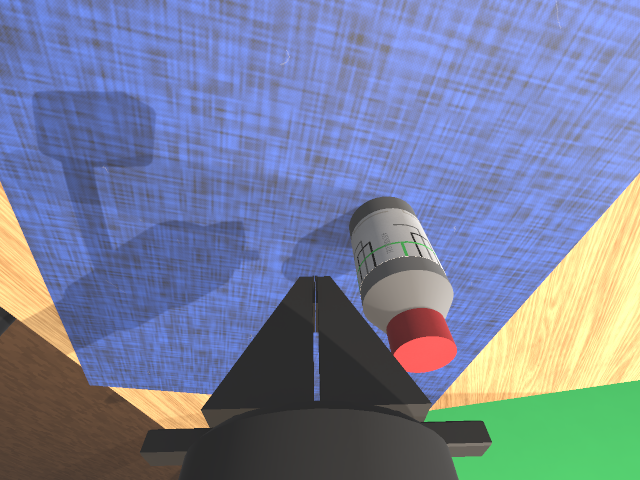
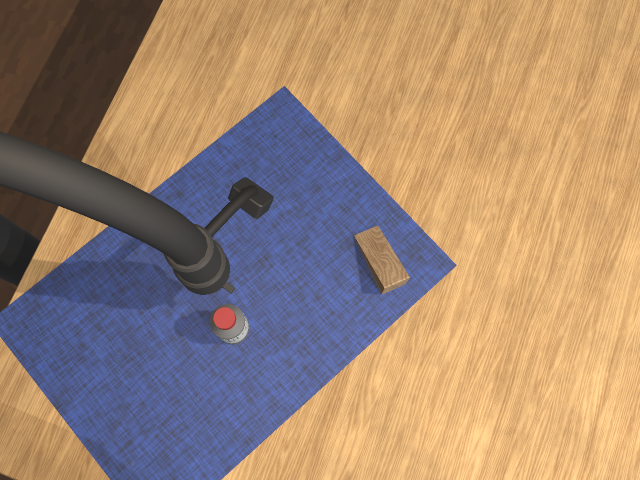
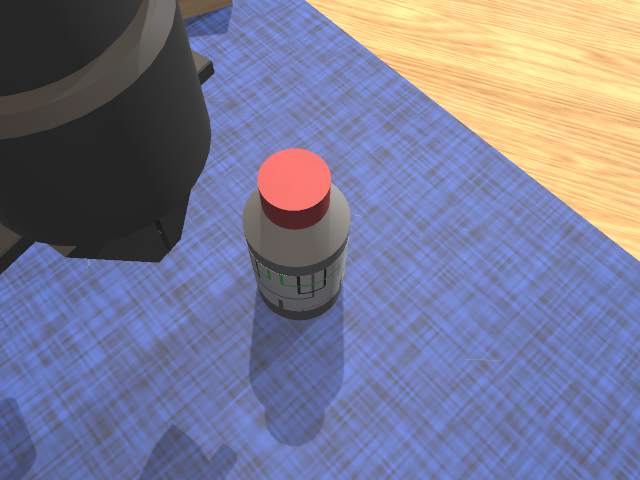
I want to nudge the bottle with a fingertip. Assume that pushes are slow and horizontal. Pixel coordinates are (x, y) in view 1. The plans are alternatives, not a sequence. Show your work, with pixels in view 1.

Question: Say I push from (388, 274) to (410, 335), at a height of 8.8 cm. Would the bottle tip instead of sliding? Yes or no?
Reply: Center of mass: (396, 267)
The push is 8.8 cm up, and the edge of the base is 2.3 cm past the center of mass.
Tipping takes table friction over about 0.3, and most tables have more.
Answer: Yes

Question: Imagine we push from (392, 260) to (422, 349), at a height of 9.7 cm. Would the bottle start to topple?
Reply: Center of mass: (396, 267)
The push is 9.7 cm up, and the edge of the base is 2.3 cm past the center of mass.
Tipping takes table friction over about 0.2, and most tables have more.
Answer: Yes.
